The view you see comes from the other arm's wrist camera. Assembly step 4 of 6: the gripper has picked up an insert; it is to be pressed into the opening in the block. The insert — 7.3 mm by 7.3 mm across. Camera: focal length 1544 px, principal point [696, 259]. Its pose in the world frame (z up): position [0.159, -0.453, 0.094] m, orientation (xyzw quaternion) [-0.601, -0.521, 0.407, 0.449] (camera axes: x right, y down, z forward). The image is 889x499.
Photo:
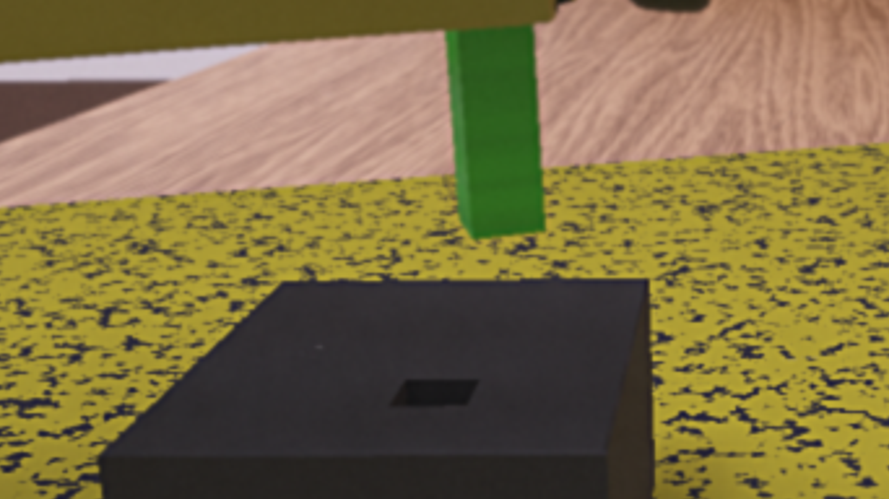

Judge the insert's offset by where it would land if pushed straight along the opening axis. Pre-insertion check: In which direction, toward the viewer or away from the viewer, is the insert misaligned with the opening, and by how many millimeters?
Toward the viewer, 9.6 mm
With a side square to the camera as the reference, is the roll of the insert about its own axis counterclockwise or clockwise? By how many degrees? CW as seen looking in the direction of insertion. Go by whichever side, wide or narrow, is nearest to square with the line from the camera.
counterclockwise, 11 deg
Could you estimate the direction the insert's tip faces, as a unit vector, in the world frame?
[-0.04, 0.01, -1.00]
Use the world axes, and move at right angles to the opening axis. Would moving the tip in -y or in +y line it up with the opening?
-y
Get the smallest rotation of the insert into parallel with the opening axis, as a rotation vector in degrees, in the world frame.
[-1, -2, 0]
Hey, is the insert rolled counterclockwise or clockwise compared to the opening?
counterclockwise
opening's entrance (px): [435, 392]
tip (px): [501, 226]
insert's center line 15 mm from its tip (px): [491, 77]
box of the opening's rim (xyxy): [388, 378, 480, 406]
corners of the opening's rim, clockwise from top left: [405, 379], [480, 378], [466, 405], [388, 406]
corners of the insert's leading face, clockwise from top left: [458, 221], [529, 213], [546, 232], [472, 241]
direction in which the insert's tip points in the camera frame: [0.03, 0.95, 0.30]
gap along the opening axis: 20.3 mm
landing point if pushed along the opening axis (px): [512, 418]
